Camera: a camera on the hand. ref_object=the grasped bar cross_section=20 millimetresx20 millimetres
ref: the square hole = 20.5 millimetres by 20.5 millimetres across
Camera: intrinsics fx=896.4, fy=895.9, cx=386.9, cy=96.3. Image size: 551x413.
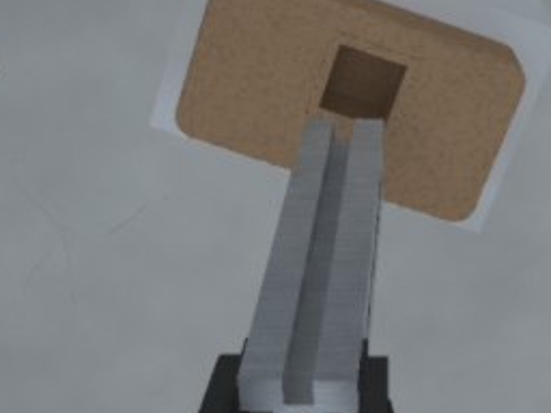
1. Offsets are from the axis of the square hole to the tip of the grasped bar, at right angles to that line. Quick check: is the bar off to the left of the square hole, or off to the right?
It's off to the left.

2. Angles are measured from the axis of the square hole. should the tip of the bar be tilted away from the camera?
yes

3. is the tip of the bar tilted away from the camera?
no

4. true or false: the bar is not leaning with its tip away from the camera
true

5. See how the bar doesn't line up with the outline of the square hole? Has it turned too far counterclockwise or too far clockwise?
counterclockwise

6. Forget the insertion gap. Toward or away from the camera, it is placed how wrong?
Too far away from the camera

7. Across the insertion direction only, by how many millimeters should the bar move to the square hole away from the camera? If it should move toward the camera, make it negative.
-9 mm

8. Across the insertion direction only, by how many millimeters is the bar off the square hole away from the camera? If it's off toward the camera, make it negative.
+9 mm
